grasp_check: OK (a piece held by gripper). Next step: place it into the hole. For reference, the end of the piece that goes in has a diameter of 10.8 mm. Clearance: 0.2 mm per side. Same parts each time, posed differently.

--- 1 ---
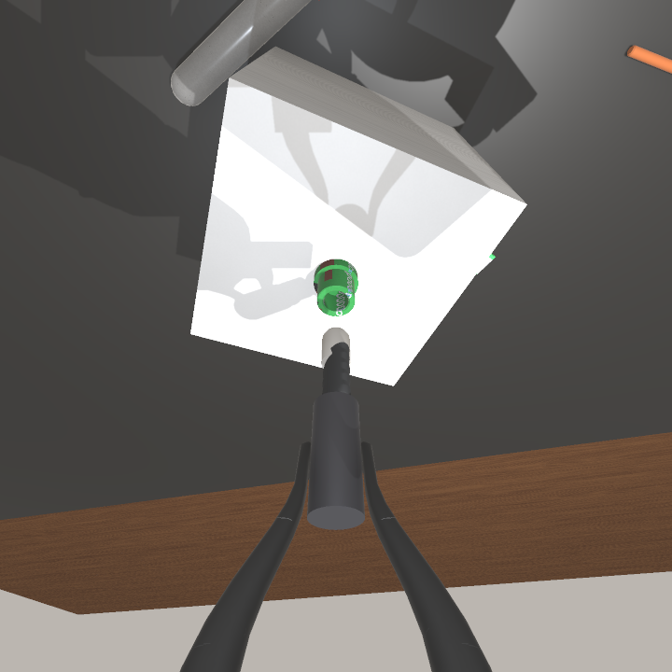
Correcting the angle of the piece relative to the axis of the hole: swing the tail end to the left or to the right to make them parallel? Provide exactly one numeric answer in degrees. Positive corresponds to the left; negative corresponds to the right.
0
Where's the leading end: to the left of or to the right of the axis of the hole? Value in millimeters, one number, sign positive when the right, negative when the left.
0.0
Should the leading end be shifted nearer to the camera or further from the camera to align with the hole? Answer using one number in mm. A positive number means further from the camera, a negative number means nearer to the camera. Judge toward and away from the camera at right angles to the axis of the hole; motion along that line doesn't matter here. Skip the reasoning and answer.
0.0
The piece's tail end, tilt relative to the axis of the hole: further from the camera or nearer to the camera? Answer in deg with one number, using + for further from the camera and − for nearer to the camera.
0
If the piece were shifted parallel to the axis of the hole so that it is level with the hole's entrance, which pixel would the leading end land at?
x=336, y=302

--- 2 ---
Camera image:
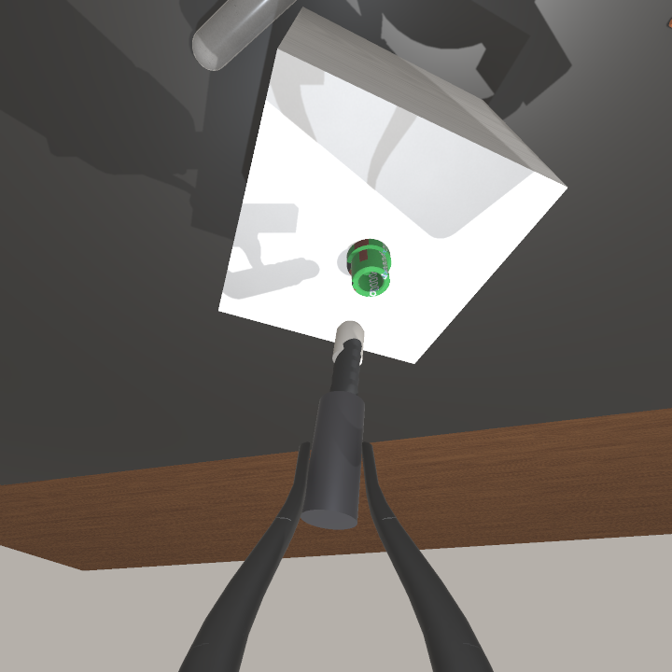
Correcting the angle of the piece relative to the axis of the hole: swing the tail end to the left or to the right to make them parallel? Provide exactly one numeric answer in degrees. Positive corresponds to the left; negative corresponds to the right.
-6
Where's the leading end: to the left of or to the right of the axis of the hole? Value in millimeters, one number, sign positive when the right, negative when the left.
-9.6
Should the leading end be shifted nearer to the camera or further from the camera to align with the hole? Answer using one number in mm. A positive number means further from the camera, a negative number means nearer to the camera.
1.3
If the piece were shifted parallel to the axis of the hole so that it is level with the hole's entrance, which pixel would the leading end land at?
x=349, y=282

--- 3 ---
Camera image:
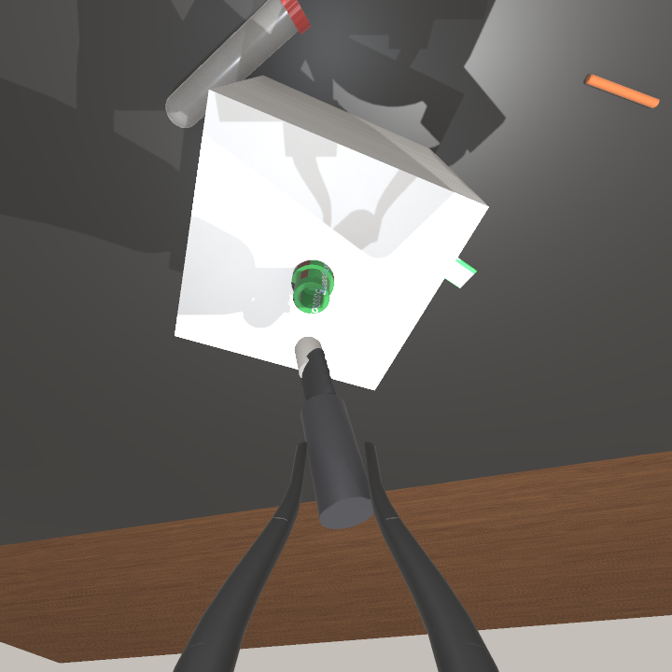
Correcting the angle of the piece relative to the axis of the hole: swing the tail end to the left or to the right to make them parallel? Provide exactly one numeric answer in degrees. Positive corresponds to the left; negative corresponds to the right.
12
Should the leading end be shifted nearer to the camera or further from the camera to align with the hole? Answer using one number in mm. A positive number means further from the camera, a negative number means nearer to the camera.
-3.2
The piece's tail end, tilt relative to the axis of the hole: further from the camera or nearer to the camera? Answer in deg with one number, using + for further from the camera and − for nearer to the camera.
-2
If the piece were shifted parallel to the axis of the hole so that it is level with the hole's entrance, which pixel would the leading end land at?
x=311, y=304

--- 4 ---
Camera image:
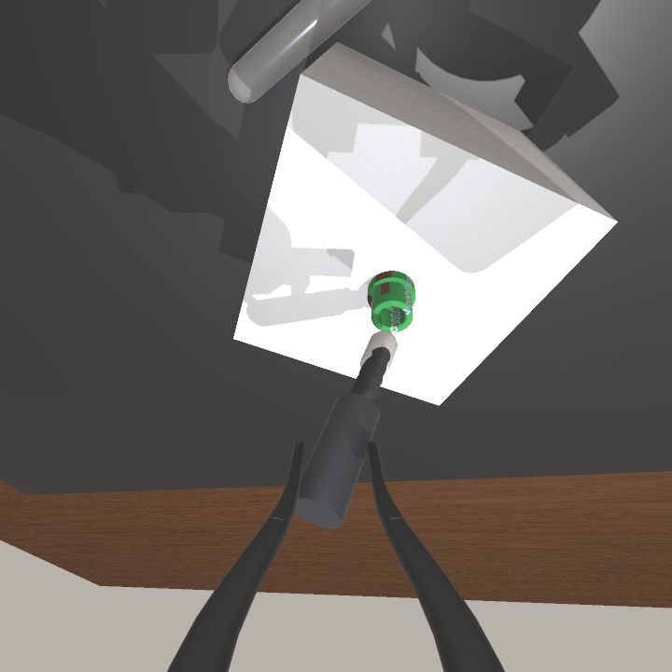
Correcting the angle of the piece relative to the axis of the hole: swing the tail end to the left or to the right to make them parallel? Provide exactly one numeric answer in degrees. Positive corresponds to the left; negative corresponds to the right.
-15
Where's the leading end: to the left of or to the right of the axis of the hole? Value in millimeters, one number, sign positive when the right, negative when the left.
-2.8
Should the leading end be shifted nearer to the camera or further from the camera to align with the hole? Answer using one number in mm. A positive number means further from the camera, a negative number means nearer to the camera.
-0.9
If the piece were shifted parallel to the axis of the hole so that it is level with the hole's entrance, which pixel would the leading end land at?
x=385, y=319

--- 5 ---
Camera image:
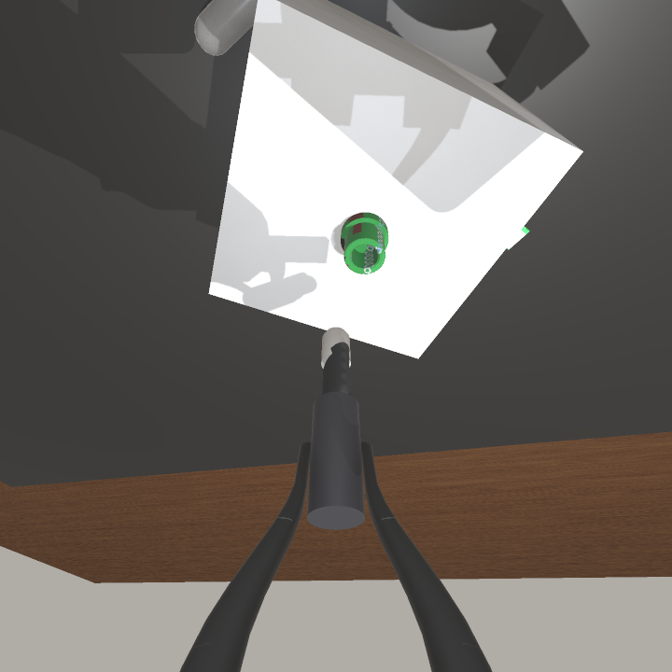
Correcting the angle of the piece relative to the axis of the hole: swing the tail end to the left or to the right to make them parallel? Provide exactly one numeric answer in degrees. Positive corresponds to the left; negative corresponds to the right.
3
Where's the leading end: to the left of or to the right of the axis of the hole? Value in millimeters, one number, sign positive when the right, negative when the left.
-10.3
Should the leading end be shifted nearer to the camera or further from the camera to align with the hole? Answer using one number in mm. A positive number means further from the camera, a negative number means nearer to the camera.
-20.0
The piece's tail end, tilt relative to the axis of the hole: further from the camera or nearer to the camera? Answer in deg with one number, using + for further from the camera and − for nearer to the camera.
-2
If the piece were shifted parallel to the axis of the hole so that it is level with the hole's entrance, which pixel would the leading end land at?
x=338, y=295

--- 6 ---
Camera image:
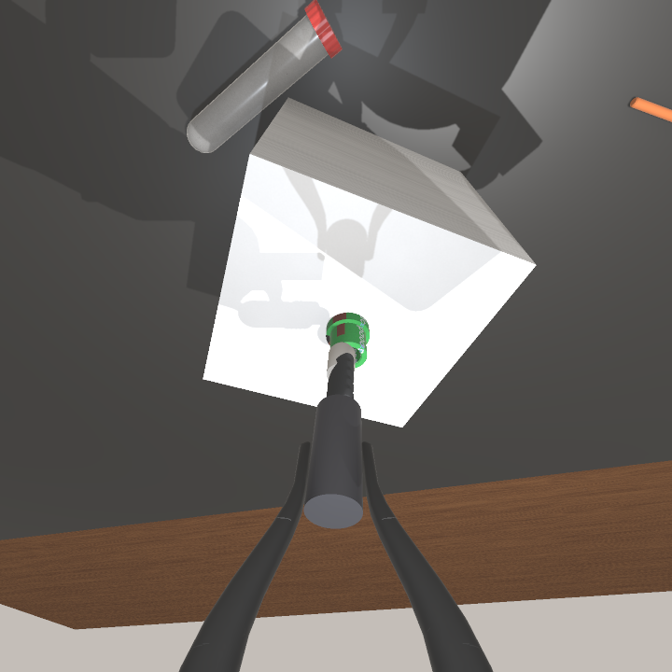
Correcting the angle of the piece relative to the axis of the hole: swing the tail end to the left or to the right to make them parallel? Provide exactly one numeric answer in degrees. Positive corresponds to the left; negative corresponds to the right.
-2
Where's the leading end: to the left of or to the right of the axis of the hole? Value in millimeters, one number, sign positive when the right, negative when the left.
-2.7
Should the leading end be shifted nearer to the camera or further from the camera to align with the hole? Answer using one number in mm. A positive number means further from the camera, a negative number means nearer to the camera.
11.9
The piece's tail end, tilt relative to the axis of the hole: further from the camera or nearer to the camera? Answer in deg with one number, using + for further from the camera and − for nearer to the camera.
-8
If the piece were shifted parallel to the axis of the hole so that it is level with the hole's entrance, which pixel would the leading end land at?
x=341, y=336
